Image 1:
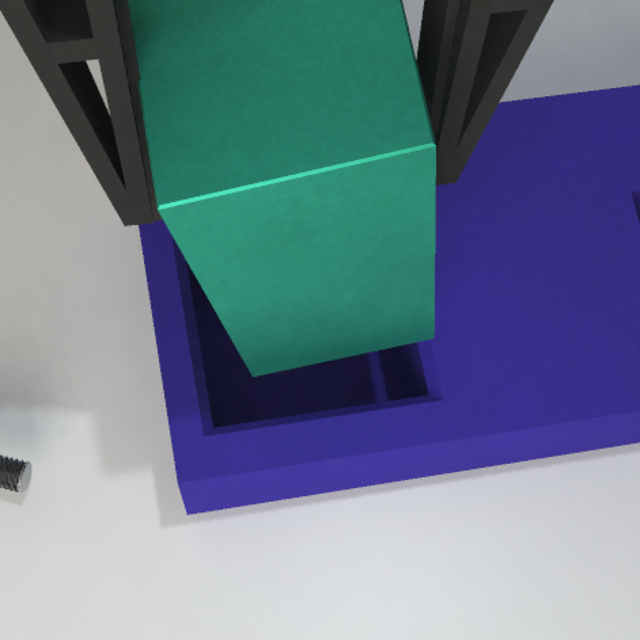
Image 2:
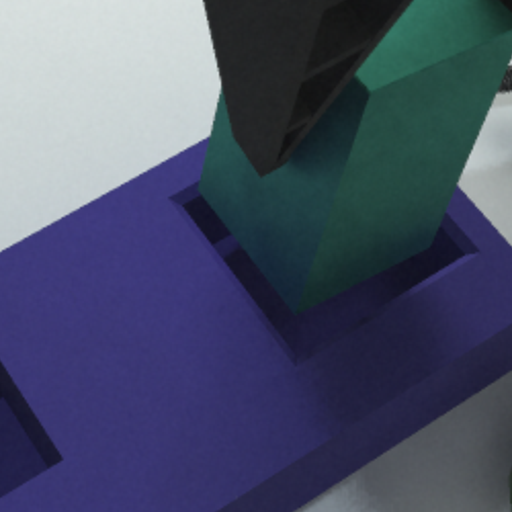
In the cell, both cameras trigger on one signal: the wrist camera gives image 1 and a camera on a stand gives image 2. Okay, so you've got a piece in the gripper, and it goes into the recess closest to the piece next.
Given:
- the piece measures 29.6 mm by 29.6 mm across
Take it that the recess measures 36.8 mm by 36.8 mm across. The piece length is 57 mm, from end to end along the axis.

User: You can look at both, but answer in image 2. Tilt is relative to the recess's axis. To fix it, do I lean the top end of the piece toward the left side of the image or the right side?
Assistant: Left side

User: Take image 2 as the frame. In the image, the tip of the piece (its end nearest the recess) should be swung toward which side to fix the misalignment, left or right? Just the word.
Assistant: right

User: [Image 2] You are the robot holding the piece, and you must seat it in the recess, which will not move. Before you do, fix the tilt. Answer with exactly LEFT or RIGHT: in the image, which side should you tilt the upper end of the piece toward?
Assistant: LEFT

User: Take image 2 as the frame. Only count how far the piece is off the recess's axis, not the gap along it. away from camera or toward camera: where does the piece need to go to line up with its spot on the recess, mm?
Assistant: away from camera, 3.6 mm

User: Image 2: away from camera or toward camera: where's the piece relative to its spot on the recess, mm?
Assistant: toward camera, 3.6 mm

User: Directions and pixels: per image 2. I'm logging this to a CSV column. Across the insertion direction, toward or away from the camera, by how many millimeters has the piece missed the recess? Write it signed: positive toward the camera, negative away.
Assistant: 3.6

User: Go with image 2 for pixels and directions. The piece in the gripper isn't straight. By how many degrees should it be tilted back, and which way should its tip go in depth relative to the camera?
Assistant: 7°, tip away from the camera

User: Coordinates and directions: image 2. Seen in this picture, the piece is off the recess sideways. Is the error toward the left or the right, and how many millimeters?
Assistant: Toward the left, 1.7 mm

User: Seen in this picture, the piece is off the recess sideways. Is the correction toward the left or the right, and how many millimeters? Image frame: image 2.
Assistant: Toward the right, 1.7 mm
